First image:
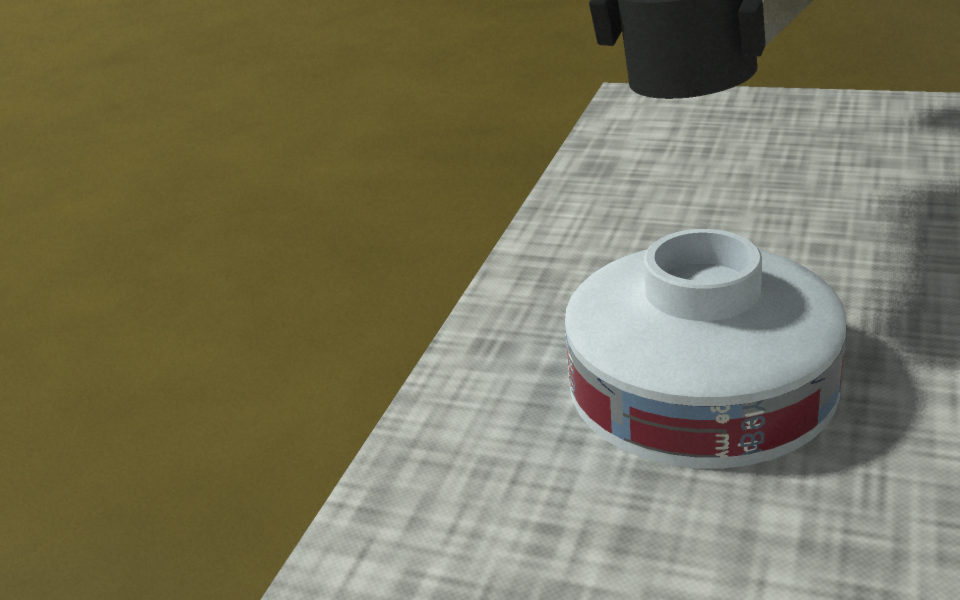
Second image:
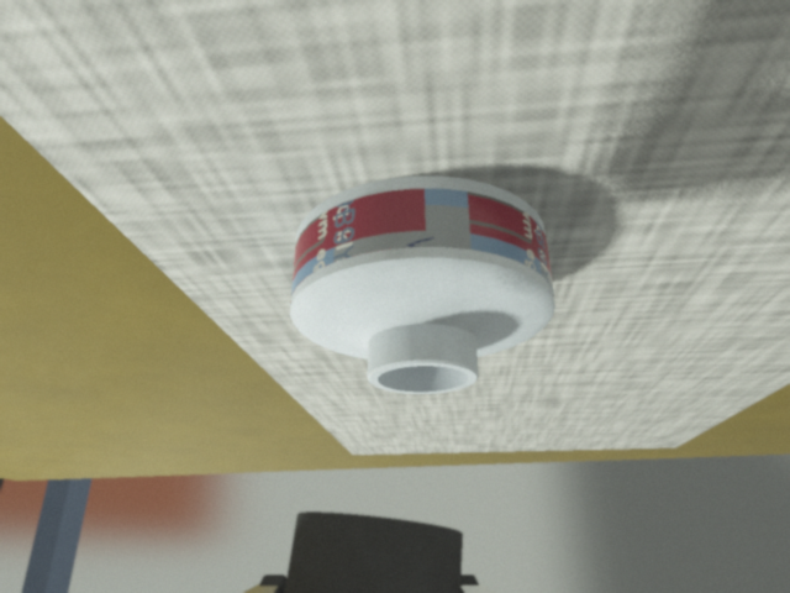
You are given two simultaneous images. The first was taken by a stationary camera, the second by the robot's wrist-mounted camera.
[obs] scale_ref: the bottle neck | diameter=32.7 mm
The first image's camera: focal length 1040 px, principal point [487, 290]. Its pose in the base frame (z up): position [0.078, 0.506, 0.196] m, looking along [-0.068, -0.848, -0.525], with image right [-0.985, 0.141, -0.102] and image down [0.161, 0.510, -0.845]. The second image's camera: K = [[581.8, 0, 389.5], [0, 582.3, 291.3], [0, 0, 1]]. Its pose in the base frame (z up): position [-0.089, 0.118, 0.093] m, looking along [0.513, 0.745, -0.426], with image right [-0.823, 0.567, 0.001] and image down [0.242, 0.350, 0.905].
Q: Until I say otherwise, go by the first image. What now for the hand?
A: Tilt the gripped lid's tail end 6° right and 2° toward the camera, pivoting on its leading end. Move the gripped lid 3 mm right and 32 mm toward the camera. Then guide it straight on.
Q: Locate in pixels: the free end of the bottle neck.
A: [702, 255]
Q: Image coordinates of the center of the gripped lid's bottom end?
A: [692, 76]
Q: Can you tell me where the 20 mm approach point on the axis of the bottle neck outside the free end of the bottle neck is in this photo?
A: [702, 192]
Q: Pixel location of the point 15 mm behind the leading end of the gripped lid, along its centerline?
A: [687, 24]
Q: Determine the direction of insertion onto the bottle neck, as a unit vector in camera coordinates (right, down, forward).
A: [0.10, 0.85, 0.52]
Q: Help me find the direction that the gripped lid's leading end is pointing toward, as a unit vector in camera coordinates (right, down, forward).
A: [0.19, 0.86, 0.47]
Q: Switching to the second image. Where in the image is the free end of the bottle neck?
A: [422, 379]
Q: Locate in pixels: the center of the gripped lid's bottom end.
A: [379, 523]
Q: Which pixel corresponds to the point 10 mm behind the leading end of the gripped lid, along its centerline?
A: [374, 574]
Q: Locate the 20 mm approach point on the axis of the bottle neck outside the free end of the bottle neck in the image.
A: [424, 449]
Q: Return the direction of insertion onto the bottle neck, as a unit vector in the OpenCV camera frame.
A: [0.00, -0.90, 0.43]
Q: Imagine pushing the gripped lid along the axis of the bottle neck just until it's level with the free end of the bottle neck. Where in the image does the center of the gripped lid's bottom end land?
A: [381, 345]
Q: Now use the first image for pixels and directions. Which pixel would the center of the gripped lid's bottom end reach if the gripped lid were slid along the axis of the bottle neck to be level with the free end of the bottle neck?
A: [692, 203]
